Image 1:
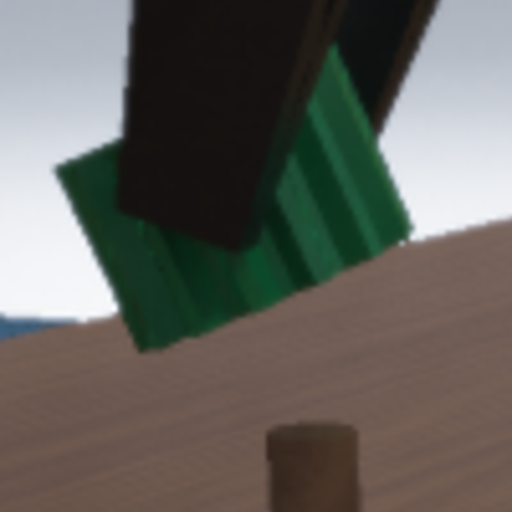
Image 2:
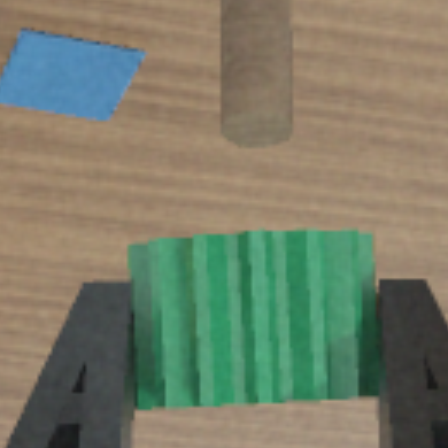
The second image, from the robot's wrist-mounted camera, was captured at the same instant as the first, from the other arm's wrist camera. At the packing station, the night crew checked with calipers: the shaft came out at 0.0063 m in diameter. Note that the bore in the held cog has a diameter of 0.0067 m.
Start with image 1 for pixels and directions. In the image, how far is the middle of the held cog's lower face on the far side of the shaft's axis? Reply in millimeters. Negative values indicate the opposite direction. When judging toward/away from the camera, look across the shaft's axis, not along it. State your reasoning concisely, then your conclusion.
Image 1: leading end at (278, 291), shaft at (311, 431)
Image 2: leading end at (249, 241), shaft at (256, 129)
Let g be the gap along the axis, d the offset away from image 1's camera, and s the offset to the right in image 1
s ≈ -1.9 mm
In image 1 it looks 9.7 mm out along the axis: 0.98 g + 0.19 d = 9.7
In image 2 it looks -0.7 mm across the axis (right is positive): -0.96 d - 0.28 s = -0.7
Solving: g = 9.6 mm, d = 1.3 mm
Answer: 1.3
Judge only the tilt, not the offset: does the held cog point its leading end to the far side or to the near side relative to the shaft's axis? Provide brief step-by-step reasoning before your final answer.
If it were straight, the held cog would be seen about 82° from end-on
It's seen about 86° from end-on
Its rear end leans 86 - 82 = 4° to the far side, so its leading end points to the near side
Answer: near side
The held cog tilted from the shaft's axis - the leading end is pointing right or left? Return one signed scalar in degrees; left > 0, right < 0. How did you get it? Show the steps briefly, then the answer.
Leading end at (278, 291)
10 mm back along its center line: (217, 157)
If it were straight, that would be at (271, 146)
The difference has a component of 55.1 px left
At about 14.74 px/mm, that's 55.1 / 14.74 = 3.7 mm
Its rear end leans asin(3.7 / 10) = 22° that way, so its leading end points right
Answer: -22
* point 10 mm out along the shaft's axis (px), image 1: (305, 288)
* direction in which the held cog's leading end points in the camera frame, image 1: [0.39, 0.89, 0.24]
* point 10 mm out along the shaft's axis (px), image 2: (257, 233)
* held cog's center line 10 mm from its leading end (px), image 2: (255, 358)
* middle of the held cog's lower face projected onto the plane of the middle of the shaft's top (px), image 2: (249, 142)
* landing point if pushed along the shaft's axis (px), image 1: (284, 428)
